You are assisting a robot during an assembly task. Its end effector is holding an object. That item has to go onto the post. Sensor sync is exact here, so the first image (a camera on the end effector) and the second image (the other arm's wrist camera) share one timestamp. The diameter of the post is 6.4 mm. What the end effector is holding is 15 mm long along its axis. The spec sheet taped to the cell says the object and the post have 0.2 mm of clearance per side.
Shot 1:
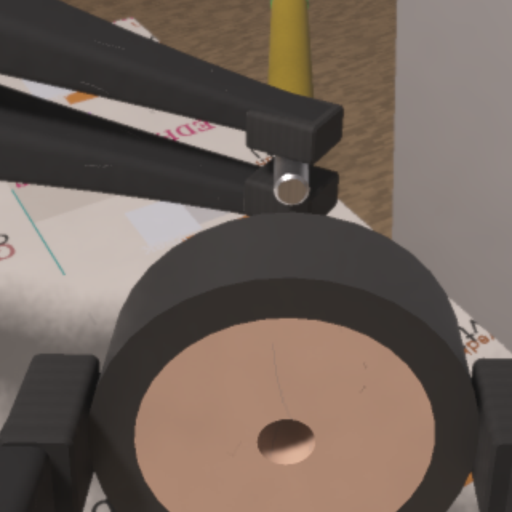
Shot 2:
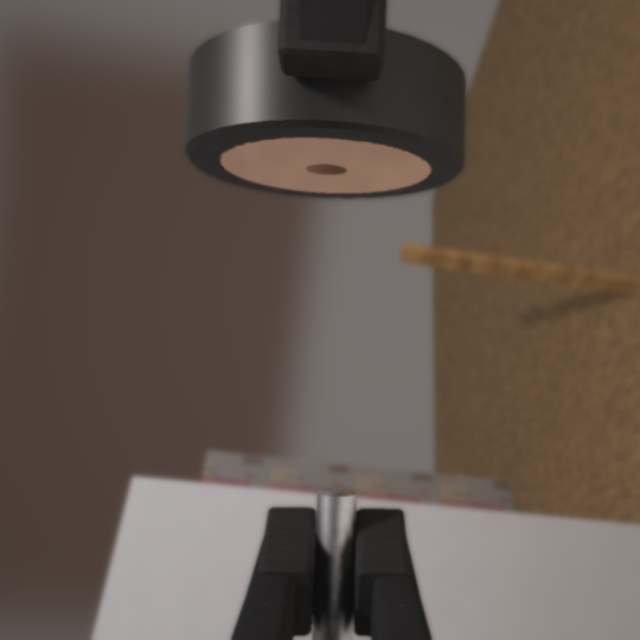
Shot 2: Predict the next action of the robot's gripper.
Shift the object 3.4 mm to the right and 0.7 mm away from the viewer. Then guide it straight on.
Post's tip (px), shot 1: (291, 191)
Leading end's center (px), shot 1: (288, 360)
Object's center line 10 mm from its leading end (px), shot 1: (287, 414)
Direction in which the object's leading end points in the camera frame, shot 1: [-0.06, -0.39, 0.92]
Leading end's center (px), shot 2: (326, 169)
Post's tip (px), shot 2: (337, 489)
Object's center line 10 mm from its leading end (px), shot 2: (328, 110)
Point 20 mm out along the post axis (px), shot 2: (341, 363)
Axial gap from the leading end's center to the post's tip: 51.7 mm
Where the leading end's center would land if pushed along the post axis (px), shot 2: (315, 489)
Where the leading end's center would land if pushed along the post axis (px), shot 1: (288, 174)
